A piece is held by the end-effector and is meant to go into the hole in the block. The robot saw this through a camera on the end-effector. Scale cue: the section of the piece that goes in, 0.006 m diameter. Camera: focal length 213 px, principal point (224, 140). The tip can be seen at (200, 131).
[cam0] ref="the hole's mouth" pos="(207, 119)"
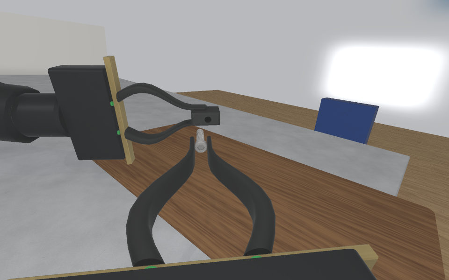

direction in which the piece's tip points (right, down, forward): [-0.13, -0.41, 0.90]
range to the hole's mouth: 23.9 cm
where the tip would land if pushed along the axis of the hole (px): (199, 111)

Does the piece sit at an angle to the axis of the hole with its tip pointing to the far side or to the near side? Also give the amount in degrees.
far side, 3°

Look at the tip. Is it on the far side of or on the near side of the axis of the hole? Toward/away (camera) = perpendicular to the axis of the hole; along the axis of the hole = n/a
near side

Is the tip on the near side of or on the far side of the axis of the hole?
near side

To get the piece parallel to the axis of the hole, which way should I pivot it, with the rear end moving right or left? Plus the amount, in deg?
left, 1°

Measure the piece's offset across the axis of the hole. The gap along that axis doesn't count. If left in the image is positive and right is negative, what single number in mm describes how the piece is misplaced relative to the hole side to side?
+9 mm
